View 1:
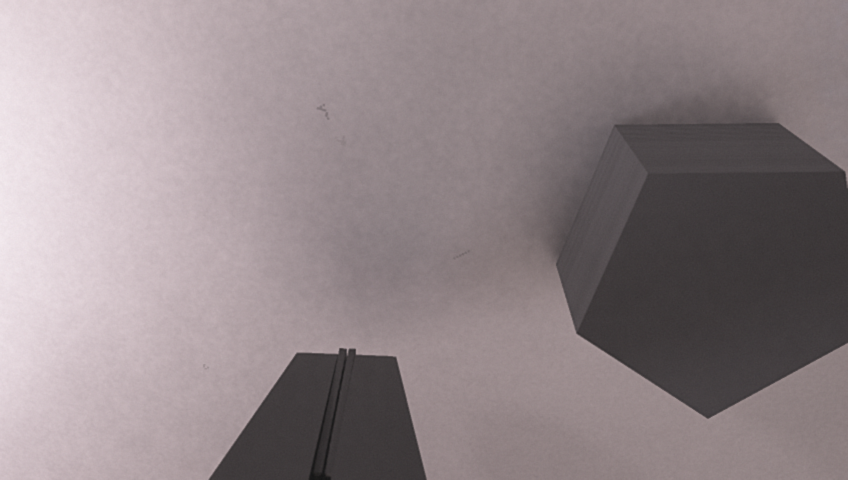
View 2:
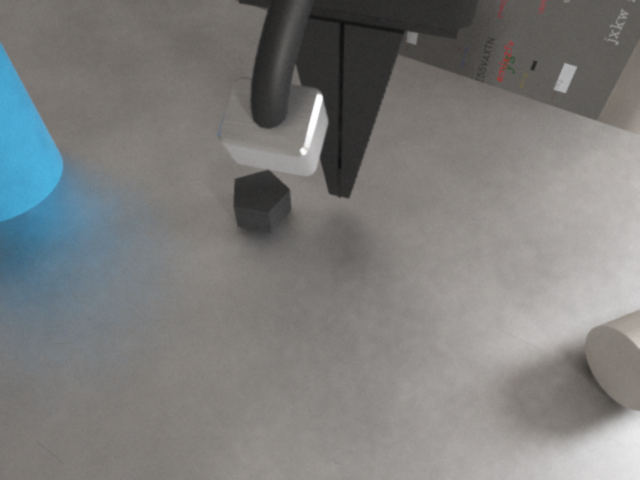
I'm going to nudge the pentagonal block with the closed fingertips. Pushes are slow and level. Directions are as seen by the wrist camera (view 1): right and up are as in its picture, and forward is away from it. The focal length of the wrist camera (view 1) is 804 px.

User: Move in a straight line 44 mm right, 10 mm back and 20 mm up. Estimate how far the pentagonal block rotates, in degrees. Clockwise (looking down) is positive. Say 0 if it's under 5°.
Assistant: 15

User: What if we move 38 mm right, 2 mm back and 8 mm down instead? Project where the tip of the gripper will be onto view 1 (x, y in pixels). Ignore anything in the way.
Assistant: (625, 442)

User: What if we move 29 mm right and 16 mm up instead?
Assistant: (560, 262)
